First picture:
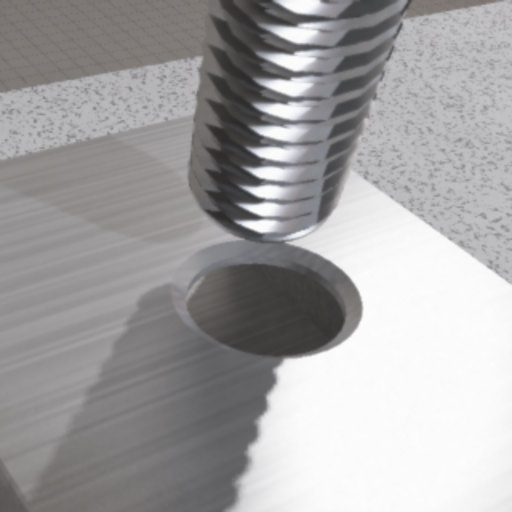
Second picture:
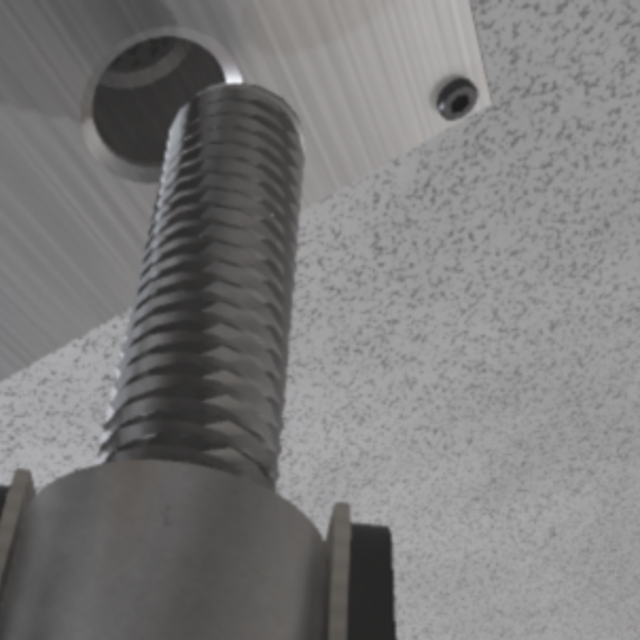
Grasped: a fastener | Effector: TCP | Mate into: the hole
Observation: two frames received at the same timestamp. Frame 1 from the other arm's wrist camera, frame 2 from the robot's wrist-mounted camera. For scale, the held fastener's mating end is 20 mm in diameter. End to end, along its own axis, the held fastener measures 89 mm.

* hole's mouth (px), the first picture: x=267, y=294
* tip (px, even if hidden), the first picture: x=263, y=183
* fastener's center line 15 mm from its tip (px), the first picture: x=283, y=96
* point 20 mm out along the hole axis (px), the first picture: x=290, y=153
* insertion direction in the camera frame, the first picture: [-0.07, 0.71, 0.70]
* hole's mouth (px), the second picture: x=162, y=111
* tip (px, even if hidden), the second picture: x=238, y=144
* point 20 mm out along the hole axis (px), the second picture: x=193, y=196
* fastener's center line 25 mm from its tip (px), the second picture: x=220, y=260
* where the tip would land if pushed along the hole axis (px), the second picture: x=219, y=100
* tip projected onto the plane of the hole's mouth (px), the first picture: x=252, y=255
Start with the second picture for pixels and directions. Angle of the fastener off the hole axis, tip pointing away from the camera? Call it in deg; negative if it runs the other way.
8
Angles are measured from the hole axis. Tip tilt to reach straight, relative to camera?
8° toward the camera.
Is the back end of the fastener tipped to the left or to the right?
left
